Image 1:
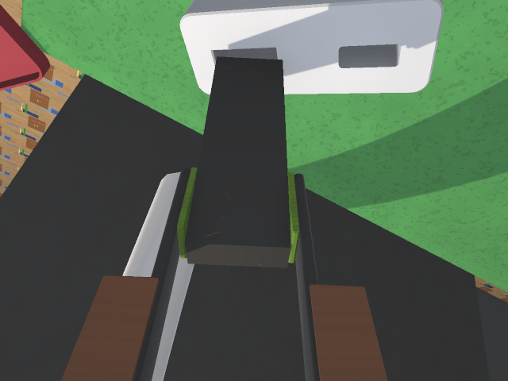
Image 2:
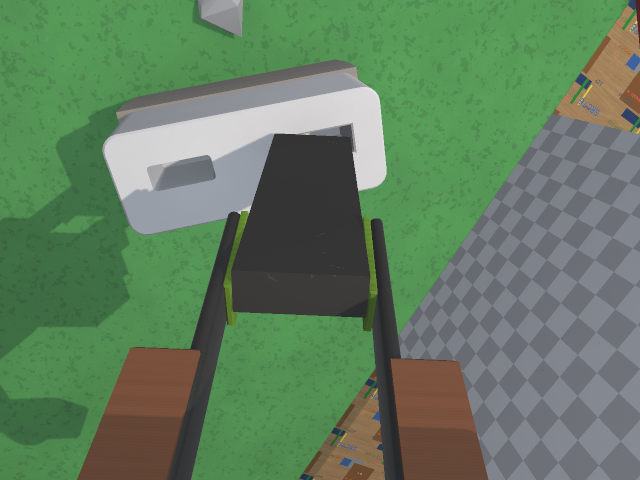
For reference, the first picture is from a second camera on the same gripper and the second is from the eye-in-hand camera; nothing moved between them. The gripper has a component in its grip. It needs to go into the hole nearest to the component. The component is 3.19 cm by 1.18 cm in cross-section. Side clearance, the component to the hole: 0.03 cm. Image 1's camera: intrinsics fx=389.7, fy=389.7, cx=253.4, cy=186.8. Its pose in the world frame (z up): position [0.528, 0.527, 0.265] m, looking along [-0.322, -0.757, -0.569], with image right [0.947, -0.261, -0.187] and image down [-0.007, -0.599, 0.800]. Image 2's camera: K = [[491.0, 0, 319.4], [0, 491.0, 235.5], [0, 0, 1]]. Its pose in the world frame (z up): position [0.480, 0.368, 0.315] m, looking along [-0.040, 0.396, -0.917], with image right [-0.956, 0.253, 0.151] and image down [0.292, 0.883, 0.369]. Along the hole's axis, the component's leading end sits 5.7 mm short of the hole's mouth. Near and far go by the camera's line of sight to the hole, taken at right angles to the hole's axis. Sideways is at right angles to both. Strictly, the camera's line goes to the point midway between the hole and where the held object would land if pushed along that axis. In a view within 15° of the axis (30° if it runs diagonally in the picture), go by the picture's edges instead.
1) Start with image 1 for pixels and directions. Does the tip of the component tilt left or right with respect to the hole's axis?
left

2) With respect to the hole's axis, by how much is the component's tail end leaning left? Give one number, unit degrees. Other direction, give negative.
-9
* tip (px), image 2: [311, 148]
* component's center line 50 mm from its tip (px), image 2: [308, 195]

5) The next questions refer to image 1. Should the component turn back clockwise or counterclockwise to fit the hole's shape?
counterclockwise

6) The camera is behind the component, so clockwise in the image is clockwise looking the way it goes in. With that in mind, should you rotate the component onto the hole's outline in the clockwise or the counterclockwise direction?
Rotate it in the counterclockwise direction.
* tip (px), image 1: [249, 69]
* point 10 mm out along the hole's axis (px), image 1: [241, 72]
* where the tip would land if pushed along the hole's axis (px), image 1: [251, 62]
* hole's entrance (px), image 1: [245, 61]
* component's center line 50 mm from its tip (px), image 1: [245, 135]
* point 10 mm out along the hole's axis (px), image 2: [320, 152]
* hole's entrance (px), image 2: [317, 145]
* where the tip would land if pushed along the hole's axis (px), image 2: [310, 145]
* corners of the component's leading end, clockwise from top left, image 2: [274, 133], [350, 136], [348, 163], [274, 159]

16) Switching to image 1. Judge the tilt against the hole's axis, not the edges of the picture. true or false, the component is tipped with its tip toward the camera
false

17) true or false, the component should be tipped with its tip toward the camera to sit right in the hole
true
